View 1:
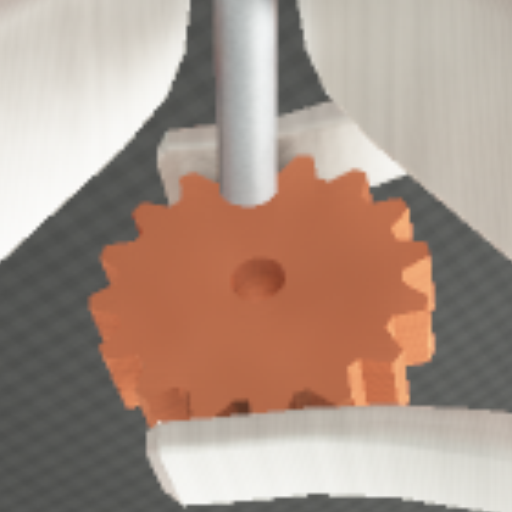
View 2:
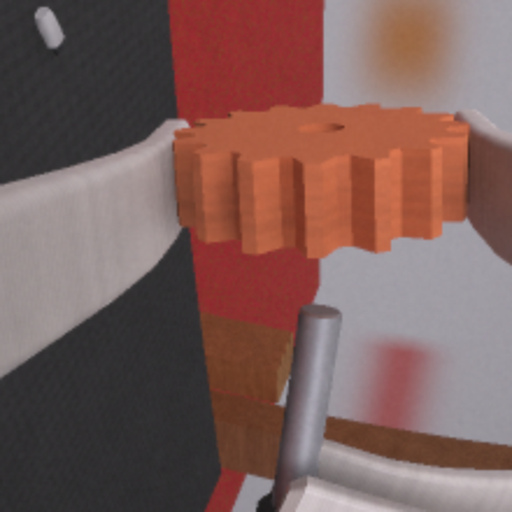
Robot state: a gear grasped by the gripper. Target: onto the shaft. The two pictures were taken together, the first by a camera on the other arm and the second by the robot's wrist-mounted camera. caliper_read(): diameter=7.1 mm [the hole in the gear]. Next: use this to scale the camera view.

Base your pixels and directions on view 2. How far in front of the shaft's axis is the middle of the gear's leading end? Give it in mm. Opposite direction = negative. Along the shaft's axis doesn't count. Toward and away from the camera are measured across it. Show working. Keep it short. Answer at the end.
View 2: leading end at (323, 206), shaft at (321, 309)
View 1: leading end at (257, 279), shaft at (248, 190)
Let g be the gap along the axis, d the offset away from view 2's camera, and s the offset to the right in view 2
s ≈ -1.9 mm
In view 2 it looks 15.6 mm out along the axis: 0.96 g + 0.28 d = 15.6
In view 1 it looks 1.0 mm across the axis (right is positive): -1.0 d + 0.04 s = 1.0
Solving: g = 16.6 mm, d = -1.1 mm
Answer: 1.1

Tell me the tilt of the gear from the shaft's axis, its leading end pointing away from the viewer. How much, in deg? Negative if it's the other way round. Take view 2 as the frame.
9

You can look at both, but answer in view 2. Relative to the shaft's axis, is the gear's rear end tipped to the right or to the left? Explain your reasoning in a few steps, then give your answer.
Leading end at (323, 206)
10 mm back along its center line: (321, 142)
If it were straight, that would be at (332, 141)
The difference has a component of 10.6 px to the left
At about 6.68 px/mm, that's 10.6 / 6.68 = 1.6 mm
Its rear end leans asin(1.6 / 10) = 9° that way, so its leading end points to the right
Answer: left

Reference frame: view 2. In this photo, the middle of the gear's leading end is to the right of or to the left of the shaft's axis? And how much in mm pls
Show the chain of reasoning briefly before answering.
Leading end at (323, 206), shaft at (321, 309)
Gap along the axis ≈ 16.6 mm
Pushed straight on, it lands at (308, 310)
Its miss has a component of 12.5 px to the left
Scale that way ≈ 6.45 px/mm
Offset = 12.5 / 6.45 = 1.9 mm
Answer: left, 1.9 mm
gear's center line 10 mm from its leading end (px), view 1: (269, 321)
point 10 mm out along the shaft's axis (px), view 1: (249, 252)
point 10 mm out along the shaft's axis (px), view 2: (330, 248)
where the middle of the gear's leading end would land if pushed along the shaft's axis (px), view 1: (256, 180)
